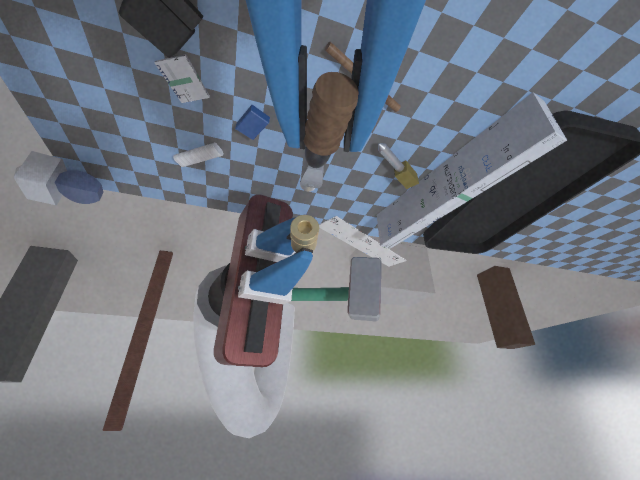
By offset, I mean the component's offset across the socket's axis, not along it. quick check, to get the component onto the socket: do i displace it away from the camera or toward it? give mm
toward the camera, 3 mm
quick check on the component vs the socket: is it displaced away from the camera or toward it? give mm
away from the camera, 3 mm
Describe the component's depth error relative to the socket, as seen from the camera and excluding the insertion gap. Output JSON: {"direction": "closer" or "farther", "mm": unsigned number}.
{"direction": "farther", "mm": 3}
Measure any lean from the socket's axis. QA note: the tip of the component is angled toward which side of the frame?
Left
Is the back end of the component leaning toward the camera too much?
Yes
